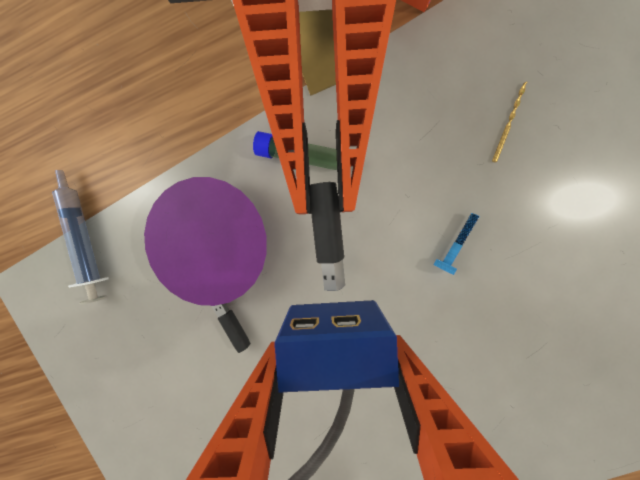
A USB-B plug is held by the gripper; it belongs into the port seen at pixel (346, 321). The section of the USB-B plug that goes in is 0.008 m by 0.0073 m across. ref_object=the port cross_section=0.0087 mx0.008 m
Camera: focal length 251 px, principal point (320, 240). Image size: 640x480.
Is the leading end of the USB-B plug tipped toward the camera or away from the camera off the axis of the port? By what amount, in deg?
away, 3°
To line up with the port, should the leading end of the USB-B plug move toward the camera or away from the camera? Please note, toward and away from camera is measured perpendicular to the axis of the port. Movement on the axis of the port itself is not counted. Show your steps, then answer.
Leading end at (333, 288), port at (346, 321)
Gap along the axis ≈ 7.9 mm
Pushed straight in, it lands at (334, 306)
Its miss has a component of 15.0 px away from the camera
Scale that way ≈ 0.94 px/mm
Offset = 15.0 / 0.94 = 16.0 mm
So: toward
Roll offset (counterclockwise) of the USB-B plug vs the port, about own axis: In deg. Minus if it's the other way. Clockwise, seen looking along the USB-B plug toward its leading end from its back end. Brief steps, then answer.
Across its leading end, its midline runs from (325, 287) to (342, 288)
Matched to the port, that would run from (324, 289) to (343, 287)
So it's rolled about 23° clockwise
So: -23
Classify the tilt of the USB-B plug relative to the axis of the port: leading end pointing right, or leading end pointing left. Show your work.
Leading end at (333, 288)
30 mm back along its center line: (326, 217)
If it were straight, that would be at (329, 217)
The difference has a component of 2.7 px left
At about 2.43 px/mm, that's 2.7 / 2.43 = 1.1 mm
Its back end leans asin(1.1 / 30) = 2° that way, so its leading end points right
So: right
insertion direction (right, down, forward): [0.07, 0.99, 0.08]
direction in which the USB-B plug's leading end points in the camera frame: [0.11, 0.99, 0.12]
